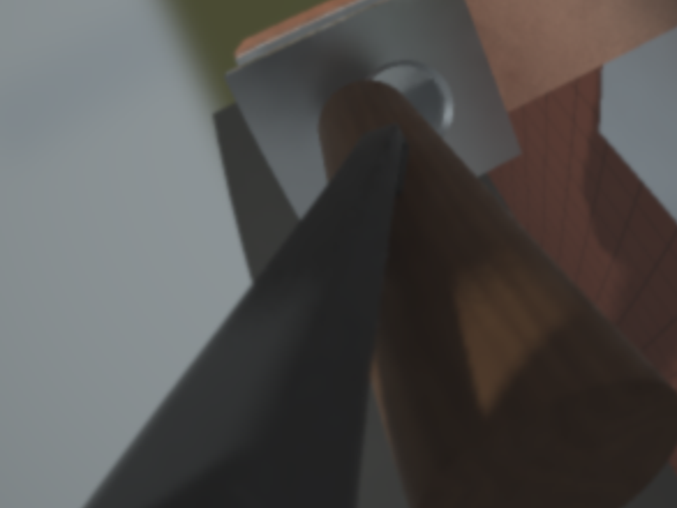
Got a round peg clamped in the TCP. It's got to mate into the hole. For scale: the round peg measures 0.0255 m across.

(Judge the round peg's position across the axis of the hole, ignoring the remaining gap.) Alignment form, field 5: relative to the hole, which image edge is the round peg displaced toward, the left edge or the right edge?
Left edge

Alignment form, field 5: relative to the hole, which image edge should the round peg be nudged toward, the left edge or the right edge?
Right edge
